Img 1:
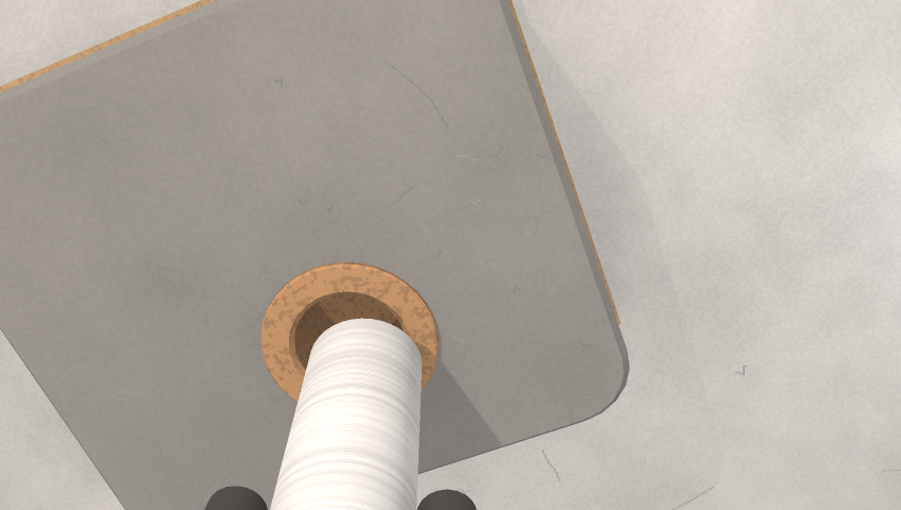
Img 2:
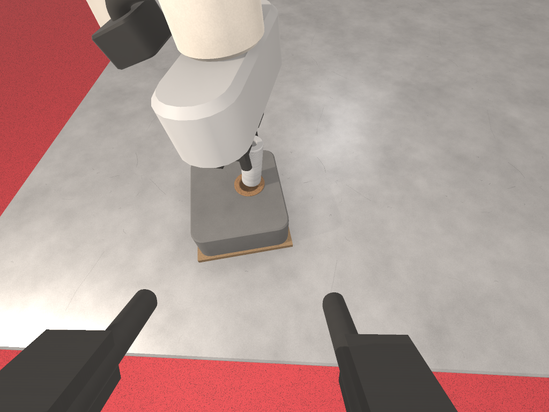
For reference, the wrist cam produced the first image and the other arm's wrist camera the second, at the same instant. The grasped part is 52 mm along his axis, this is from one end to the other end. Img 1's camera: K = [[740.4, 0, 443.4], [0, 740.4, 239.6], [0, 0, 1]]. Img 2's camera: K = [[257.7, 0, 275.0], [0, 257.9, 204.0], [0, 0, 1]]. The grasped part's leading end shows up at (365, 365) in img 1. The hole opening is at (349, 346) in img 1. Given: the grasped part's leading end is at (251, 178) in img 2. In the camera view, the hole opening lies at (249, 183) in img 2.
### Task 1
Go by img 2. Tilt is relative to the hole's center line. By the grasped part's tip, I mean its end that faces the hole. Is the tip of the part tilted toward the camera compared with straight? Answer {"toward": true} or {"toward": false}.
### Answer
{"toward": false}
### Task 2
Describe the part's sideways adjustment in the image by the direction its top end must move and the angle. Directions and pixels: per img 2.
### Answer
Left, 6°
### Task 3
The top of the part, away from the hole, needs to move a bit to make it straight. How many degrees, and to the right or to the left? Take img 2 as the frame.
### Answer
6° to the left
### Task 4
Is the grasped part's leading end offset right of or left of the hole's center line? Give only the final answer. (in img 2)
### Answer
Right
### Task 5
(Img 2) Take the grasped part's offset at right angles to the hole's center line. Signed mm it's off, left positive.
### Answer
-2.7 mm
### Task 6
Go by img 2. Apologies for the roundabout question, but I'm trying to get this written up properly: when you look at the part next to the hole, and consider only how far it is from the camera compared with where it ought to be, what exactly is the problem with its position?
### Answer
It's too far from the camera
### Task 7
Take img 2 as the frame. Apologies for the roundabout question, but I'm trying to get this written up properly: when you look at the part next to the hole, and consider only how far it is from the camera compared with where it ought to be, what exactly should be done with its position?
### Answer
Move it closer to the camera
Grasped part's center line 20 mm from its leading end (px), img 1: (353, 446)
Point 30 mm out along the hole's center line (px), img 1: (325, 453)
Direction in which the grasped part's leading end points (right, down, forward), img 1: [0.00, -0.47, 0.88]
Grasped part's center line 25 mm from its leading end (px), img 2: (251, 163)
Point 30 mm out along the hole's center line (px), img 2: (246, 163)
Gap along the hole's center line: 0.35 cm
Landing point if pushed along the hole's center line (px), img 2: (251, 181)
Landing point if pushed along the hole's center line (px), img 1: (367, 354)
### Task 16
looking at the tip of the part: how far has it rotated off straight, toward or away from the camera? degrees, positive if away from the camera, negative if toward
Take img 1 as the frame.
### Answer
-6°
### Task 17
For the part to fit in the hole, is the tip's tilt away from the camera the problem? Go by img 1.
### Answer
No
